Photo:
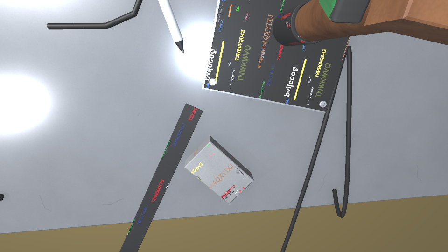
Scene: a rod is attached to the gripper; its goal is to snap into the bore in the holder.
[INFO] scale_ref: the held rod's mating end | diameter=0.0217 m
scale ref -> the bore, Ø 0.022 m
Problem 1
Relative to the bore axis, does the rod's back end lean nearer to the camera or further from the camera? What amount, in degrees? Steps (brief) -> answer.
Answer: Tip at (313, 21)
50 mm back along its center line: (359, 6)
If it were straight, that would be at (366, 6)
The difference has a component of 7.3 px nearer to the camera
At about 2.58 px/mm, that's 7.3 / 2.58 = 2.8 mm
Its back end leans asin(2.8 / 50) = 3° that way, so its tip points further from the camera
So: Nearer, 3°
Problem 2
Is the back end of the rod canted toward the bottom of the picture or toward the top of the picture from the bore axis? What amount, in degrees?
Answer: Up, 1°
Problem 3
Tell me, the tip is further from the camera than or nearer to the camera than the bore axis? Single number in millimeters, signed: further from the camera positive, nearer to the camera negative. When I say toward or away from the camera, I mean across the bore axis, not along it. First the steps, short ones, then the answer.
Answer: Tip at (313, 21), bore at (311, 21)
Gap along the axis ≈ 2.5 mm
Pushed straight in, it lands at (312, 21)
Its miss has a component of 0.2 px further from the camera
Scale that way ≈ 1.71 px/mm
Offset = 0.2 / 1.71 = 0.1 mm
So: 0.1
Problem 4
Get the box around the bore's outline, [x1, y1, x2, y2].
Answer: [293, 1, 330, 41]
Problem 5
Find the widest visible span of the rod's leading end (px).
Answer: 41 px
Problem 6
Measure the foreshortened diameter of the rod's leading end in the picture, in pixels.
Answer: 36 px
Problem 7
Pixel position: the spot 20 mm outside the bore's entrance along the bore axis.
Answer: (327, 17)
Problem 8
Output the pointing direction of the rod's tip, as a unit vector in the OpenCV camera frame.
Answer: [-0.02, -0.27, 0.96]
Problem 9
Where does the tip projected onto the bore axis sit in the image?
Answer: (313, 21)
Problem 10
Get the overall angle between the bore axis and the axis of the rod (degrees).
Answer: 3°
